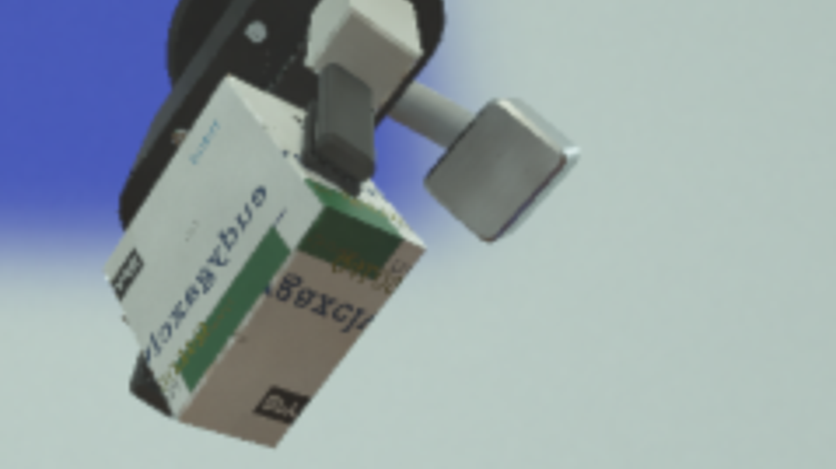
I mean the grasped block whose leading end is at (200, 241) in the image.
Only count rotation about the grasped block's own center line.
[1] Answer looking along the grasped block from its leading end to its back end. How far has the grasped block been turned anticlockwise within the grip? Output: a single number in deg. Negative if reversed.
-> 5
